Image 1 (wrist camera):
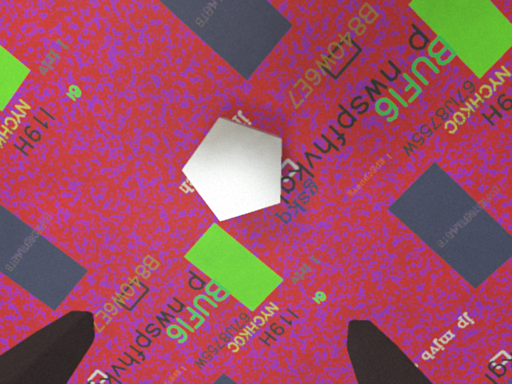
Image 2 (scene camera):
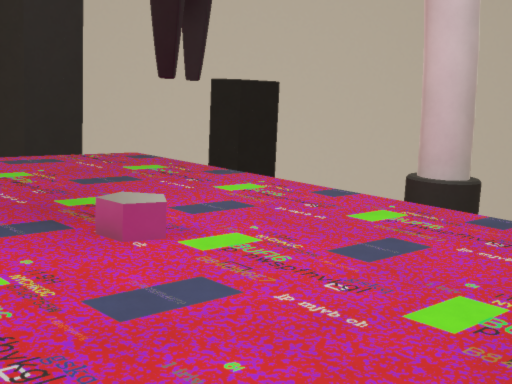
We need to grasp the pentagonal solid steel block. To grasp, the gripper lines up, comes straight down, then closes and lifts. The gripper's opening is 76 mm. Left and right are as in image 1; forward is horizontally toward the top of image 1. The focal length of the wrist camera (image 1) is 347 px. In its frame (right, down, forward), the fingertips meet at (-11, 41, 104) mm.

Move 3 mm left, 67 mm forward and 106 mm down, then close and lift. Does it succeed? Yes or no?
No
